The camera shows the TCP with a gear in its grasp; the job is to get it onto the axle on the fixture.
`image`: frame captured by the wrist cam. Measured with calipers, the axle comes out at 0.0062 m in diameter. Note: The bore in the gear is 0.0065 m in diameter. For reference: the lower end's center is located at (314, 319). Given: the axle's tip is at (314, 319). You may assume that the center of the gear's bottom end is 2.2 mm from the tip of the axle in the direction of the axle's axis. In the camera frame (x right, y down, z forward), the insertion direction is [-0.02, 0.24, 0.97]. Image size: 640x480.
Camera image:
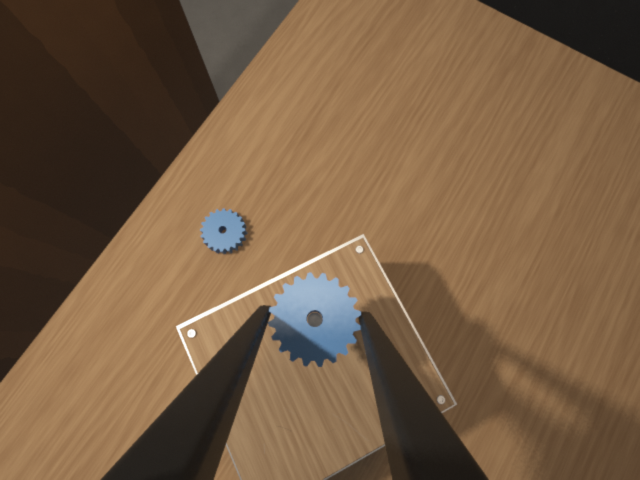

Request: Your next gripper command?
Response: It's lined up and straight, so guide it straight on.
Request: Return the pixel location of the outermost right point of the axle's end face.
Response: (322, 319)
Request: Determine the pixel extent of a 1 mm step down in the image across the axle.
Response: 2.4
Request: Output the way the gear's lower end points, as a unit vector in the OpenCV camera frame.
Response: [-0.02, 0.24, 0.97]
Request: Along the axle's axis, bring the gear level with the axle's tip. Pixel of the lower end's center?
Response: (314, 320)
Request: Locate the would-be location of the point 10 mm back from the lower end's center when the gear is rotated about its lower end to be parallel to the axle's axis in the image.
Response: (314, 318)
